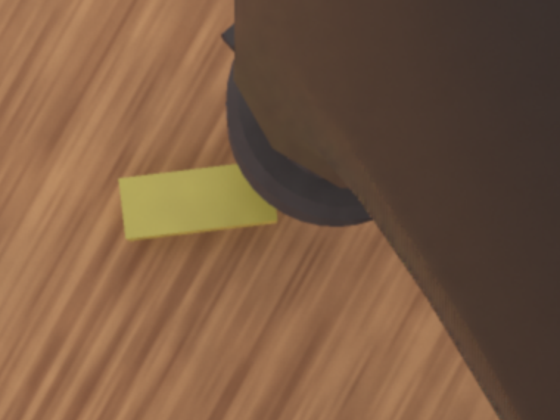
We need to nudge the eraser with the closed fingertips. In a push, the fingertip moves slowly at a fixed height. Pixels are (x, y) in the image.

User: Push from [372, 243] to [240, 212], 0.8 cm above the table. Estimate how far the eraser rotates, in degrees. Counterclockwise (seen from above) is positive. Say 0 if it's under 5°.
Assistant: 0
